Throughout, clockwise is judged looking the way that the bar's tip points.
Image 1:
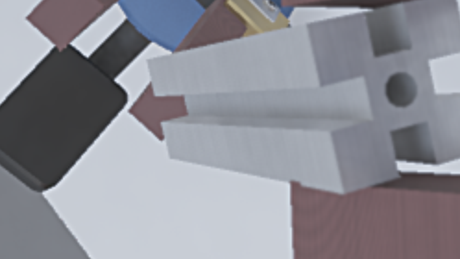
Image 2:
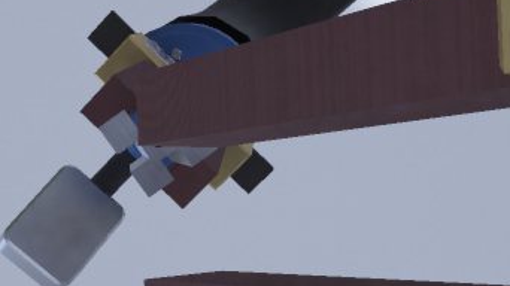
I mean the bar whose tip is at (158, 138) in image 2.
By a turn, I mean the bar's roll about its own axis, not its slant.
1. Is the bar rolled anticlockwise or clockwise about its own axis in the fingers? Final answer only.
Anticlockwise
